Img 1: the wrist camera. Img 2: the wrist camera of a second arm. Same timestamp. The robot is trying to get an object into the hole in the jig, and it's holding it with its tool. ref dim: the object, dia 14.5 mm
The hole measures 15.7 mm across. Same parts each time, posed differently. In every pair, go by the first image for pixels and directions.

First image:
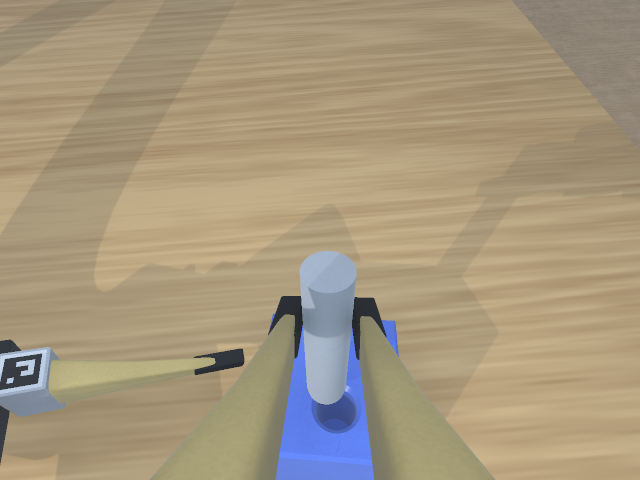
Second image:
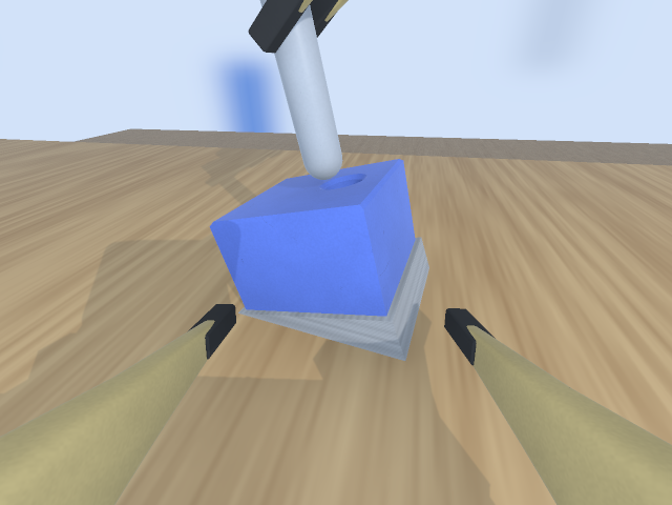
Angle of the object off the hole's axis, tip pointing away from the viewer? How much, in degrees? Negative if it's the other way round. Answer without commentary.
1

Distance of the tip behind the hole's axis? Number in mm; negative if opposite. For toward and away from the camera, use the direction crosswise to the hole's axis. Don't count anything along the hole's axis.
4.2
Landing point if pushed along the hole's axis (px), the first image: [326, 395]
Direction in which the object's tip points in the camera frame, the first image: [0.00, 0.74, 0.67]

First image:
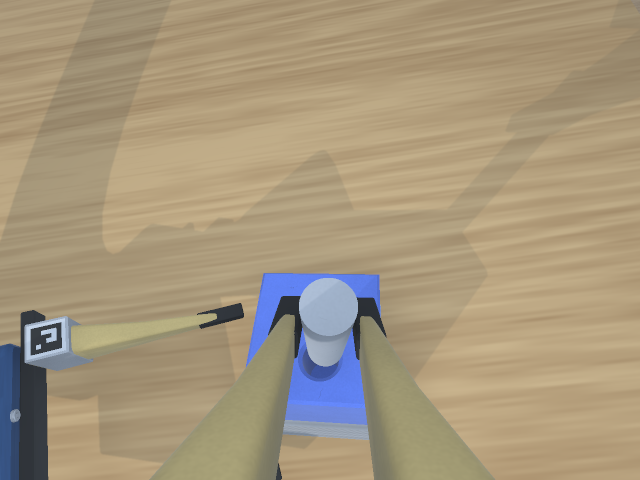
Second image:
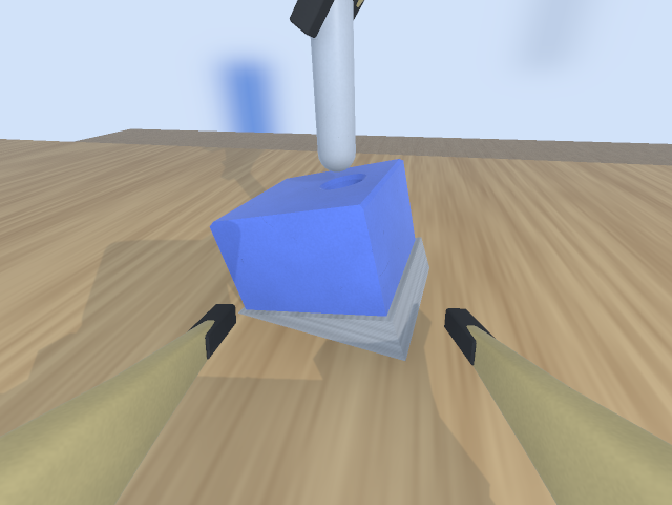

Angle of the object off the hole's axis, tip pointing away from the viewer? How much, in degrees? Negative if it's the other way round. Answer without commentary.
11

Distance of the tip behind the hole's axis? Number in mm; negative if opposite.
1.4
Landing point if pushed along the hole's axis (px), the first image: [325, 353]
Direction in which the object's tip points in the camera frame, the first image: [0.00, 0.44, 0.90]

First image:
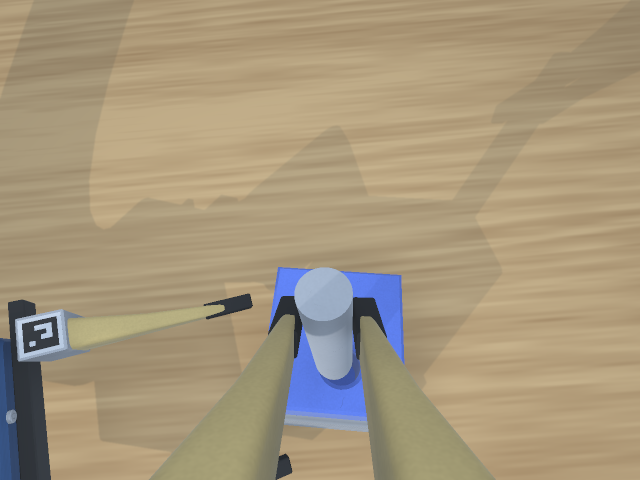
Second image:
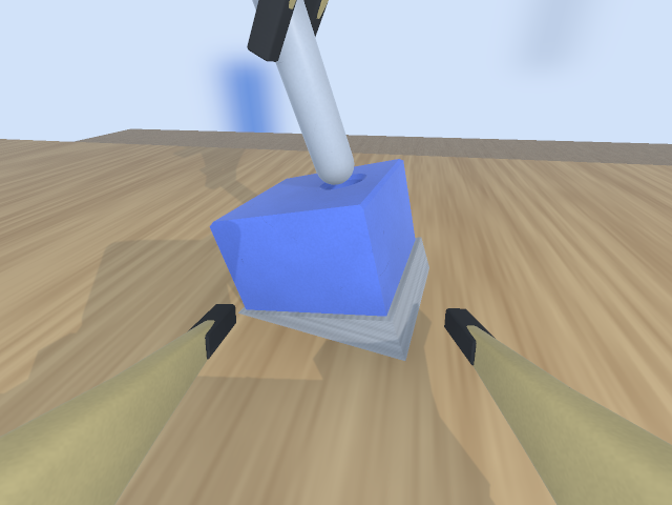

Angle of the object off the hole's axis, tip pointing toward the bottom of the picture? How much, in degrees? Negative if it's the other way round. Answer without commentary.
5

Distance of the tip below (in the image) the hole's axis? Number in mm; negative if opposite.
0.1
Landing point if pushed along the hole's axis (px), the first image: [334, 364]
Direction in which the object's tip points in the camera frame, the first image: [0.07, 0.55, 0.83]

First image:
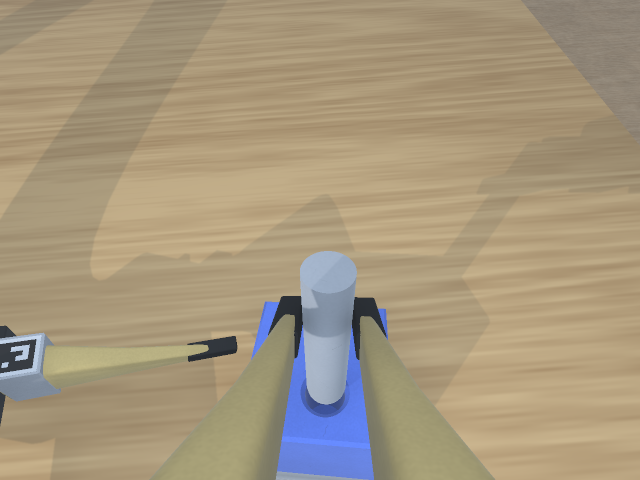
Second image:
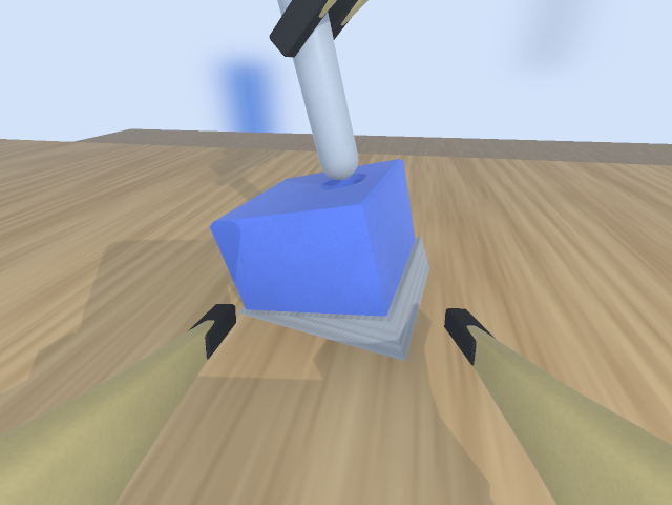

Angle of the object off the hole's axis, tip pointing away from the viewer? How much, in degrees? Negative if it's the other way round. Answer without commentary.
0

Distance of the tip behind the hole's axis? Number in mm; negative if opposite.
-0.4
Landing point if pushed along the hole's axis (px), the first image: [326, 392]
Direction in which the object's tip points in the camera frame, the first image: [0.00, 0.74, 0.68]

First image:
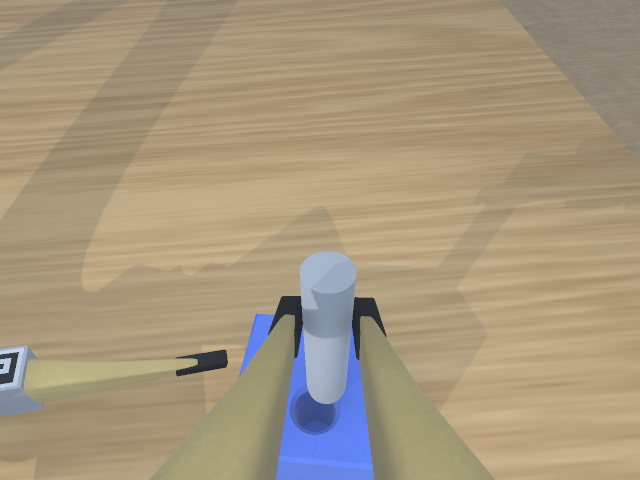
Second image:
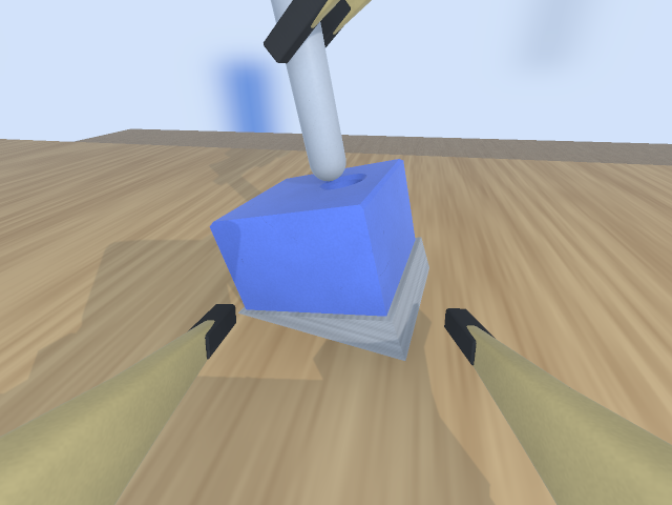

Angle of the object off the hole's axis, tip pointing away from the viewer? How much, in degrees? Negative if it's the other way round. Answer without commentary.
2

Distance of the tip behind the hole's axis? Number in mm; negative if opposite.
6.0
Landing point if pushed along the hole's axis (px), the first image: [326, 391]
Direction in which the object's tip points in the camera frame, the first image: [0.01, 0.74, 0.68]

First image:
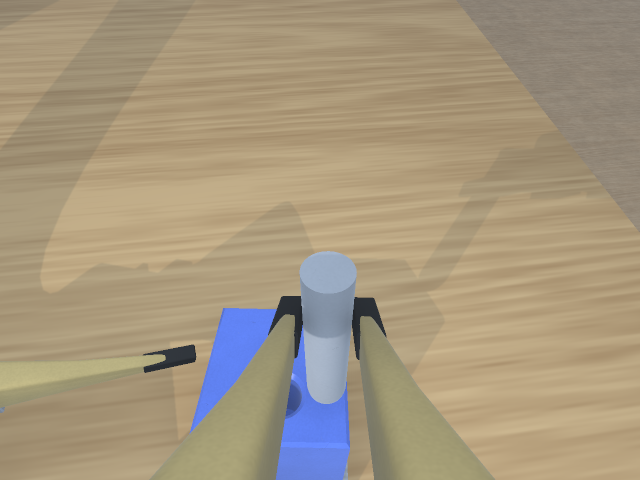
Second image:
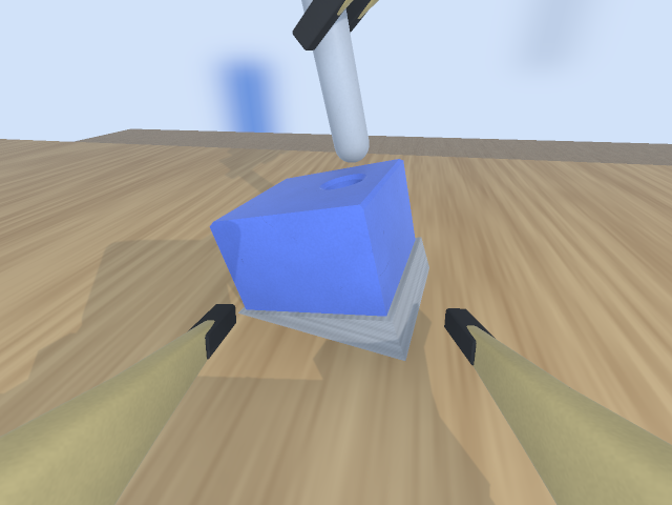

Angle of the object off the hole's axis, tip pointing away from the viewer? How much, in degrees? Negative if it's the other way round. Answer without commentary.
2

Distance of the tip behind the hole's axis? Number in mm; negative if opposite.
-0.7
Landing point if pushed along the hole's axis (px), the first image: [325, 395]
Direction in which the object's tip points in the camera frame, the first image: [0.01, 0.74, 0.68]
